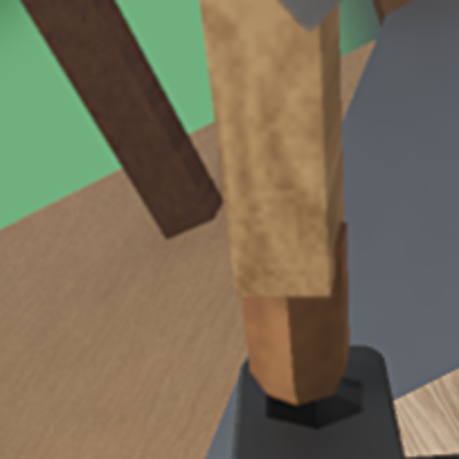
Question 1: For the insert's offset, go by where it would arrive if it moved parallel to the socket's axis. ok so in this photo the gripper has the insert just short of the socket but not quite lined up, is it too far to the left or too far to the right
too far to the left
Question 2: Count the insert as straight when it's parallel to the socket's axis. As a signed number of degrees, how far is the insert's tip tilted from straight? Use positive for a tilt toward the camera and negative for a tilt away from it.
-2°
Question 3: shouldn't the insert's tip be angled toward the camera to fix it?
yes
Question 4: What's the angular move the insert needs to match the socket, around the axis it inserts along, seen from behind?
9 degrees counterclockwise
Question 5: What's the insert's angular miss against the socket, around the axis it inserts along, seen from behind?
9 degrees clockwise
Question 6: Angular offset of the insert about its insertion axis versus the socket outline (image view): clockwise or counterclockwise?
clockwise
